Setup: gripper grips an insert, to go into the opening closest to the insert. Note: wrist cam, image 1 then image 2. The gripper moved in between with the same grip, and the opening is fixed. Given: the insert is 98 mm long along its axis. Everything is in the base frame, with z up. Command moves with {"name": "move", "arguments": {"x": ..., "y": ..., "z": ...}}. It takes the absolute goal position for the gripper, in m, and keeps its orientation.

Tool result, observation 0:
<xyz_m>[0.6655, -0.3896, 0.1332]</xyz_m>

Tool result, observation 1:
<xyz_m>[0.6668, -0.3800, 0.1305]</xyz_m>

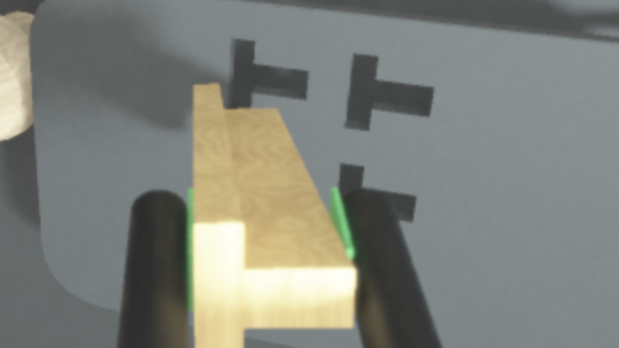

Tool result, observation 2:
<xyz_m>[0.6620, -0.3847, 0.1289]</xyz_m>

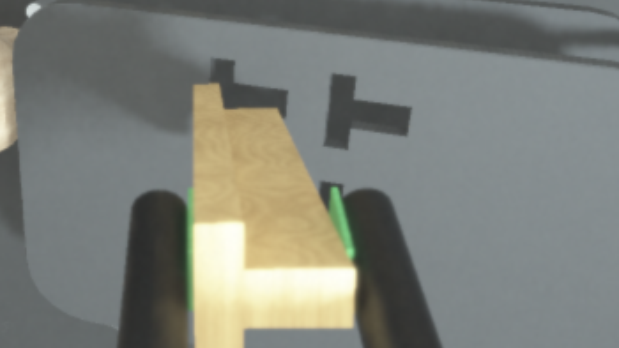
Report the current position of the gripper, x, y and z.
[0.6620, -0.3847, 0.1289]
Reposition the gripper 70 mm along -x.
{"name": "move", "arguments": {"x": 0.5920, "y": -0.3847, "z": 0.1289}}
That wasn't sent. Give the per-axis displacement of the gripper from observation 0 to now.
[-0.0035, 0.0049, -0.0043]
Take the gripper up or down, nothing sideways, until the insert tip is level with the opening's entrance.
{"name": "move", "arguments": {"x": 0.6620, "y": -0.3847, "z": 0.1160}}
